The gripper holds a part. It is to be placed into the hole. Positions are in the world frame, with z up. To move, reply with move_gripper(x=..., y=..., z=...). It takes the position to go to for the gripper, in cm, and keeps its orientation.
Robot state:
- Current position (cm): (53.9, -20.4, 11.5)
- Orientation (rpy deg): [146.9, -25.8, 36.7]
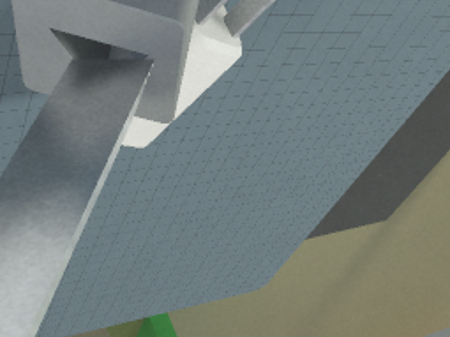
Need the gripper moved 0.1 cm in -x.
move_gripper(x=53.8, y=-20.4, z=11.5)
